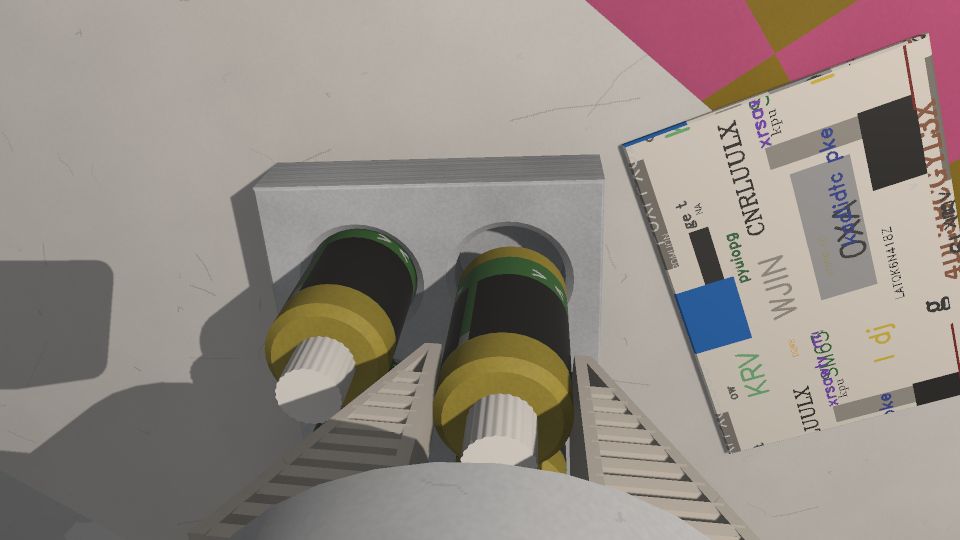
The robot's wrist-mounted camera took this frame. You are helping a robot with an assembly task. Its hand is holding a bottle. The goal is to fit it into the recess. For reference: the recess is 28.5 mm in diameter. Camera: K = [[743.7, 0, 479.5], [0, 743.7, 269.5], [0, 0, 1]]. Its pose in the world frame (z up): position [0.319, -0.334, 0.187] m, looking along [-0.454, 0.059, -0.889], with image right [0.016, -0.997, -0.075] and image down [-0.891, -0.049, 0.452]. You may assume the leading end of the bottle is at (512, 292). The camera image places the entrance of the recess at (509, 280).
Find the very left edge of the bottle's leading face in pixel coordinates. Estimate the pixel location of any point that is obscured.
(466, 288)
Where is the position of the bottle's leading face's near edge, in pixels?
(515, 250)
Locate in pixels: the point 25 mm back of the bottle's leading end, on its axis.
(508, 346)
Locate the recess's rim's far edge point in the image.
(505, 328)
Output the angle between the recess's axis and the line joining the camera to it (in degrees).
28
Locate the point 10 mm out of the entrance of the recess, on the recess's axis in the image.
(507, 299)
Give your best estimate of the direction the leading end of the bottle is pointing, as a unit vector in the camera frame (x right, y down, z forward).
[0.07, -0.45, 0.89]
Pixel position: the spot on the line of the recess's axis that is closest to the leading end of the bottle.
(509, 286)
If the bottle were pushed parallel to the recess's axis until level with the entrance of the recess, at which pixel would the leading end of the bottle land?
(512, 286)
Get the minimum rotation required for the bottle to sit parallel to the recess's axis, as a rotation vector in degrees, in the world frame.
[0, 0, 0]
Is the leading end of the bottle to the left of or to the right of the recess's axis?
Right
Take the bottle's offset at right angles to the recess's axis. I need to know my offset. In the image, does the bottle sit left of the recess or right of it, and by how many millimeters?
Right of it, 0.9 mm
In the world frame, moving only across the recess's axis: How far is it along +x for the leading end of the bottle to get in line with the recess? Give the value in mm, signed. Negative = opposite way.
1.7
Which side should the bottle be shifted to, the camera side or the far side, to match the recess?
The camera side, 1.7 mm.
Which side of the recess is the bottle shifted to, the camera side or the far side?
The far side, 1.7 mm.
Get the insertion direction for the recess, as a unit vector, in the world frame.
[0.00, 0.00, -1.00]
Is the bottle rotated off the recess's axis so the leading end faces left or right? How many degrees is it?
0 degrees
